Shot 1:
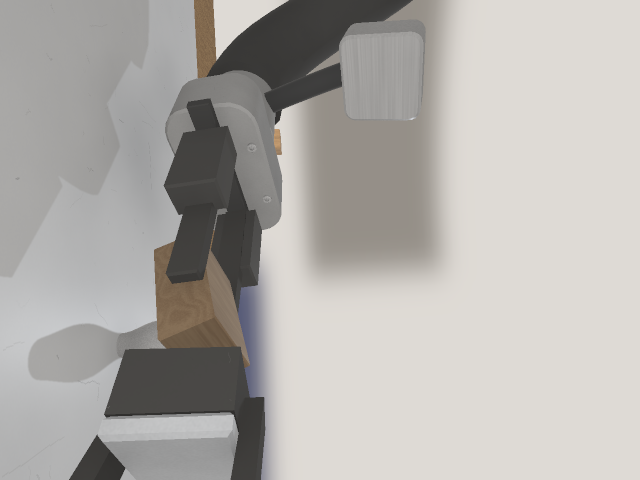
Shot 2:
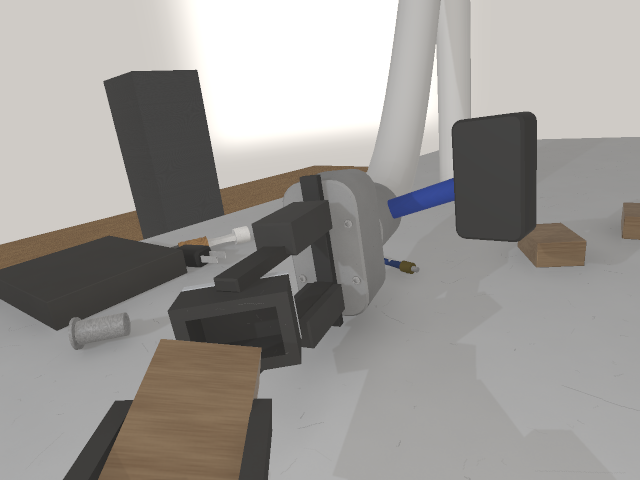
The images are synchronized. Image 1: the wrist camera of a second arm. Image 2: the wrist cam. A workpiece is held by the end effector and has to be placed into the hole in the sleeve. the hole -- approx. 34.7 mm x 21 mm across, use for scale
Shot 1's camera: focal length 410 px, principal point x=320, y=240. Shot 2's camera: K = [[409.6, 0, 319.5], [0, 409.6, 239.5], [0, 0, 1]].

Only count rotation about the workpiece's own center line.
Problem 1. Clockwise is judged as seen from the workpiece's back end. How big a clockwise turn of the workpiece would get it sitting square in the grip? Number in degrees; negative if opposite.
-5
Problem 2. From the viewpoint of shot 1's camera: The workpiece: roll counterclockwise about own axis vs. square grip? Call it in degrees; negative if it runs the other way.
5
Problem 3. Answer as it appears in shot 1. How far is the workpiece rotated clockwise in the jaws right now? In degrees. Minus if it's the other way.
-5
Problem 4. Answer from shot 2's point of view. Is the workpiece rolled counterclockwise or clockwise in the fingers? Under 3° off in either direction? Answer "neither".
Clockwise
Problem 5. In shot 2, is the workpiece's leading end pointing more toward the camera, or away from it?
Away
